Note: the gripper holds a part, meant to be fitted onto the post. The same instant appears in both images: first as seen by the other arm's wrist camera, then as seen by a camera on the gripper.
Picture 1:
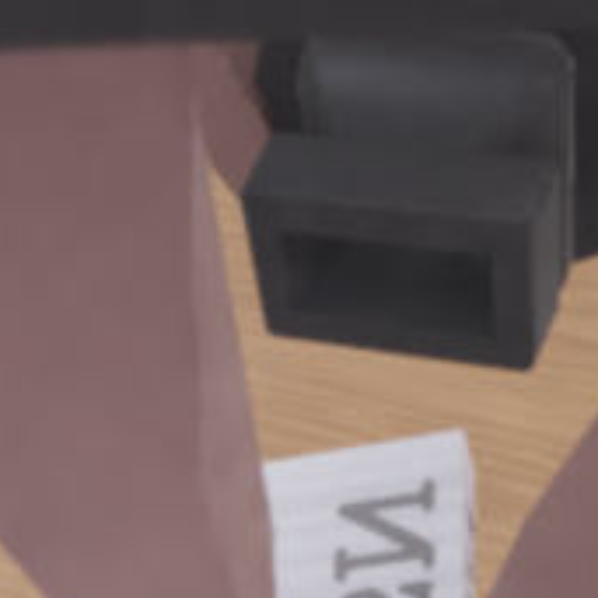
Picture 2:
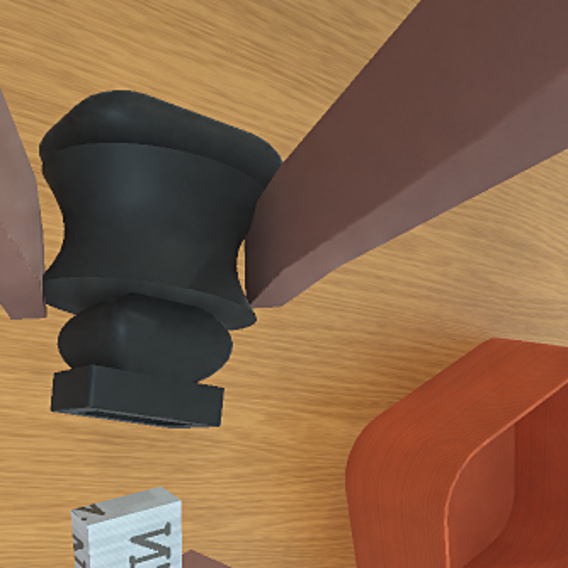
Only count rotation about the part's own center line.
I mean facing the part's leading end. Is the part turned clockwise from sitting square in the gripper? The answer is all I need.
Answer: yes
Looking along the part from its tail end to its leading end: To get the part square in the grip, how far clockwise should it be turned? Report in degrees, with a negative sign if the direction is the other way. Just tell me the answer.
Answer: 27
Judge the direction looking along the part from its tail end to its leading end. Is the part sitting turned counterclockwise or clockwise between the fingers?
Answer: counterclockwise
